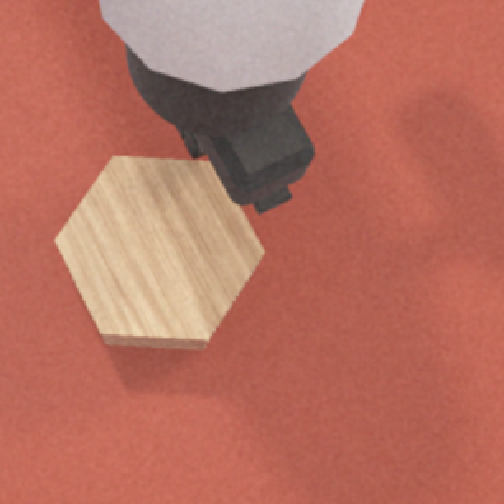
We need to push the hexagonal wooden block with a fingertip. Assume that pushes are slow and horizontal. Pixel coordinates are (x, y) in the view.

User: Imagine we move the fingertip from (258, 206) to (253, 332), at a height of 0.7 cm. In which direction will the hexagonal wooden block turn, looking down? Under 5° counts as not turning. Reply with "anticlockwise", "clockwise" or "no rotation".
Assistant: clockwise
